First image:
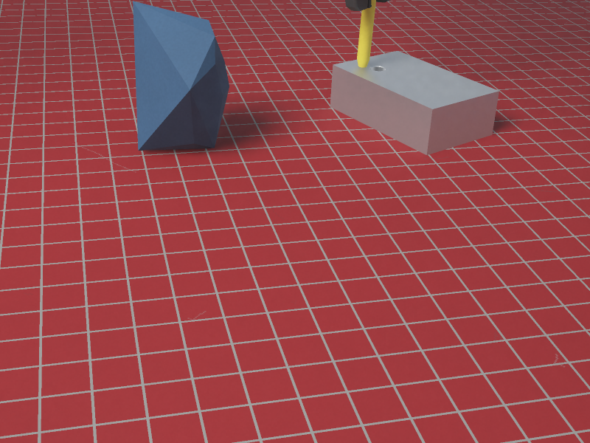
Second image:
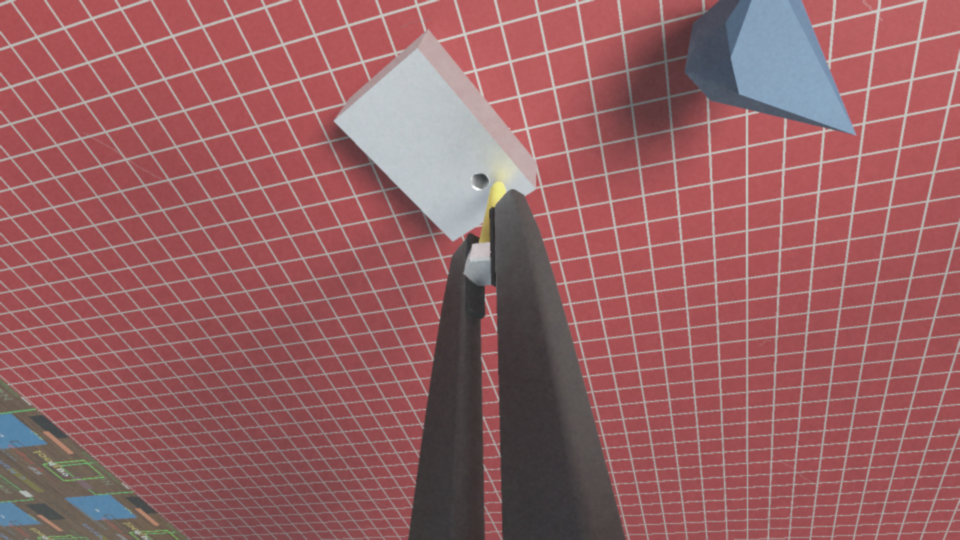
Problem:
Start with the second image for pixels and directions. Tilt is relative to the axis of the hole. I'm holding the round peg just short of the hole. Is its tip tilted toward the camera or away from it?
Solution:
Away from the camera.
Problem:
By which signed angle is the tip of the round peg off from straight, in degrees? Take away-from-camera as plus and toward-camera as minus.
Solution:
+2°
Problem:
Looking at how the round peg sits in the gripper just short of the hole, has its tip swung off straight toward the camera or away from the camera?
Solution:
Its tip has swung 2° away from the camera.
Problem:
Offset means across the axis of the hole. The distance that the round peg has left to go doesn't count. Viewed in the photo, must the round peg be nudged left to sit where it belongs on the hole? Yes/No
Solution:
Yes
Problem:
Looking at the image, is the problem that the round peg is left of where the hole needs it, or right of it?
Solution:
It's right of it.
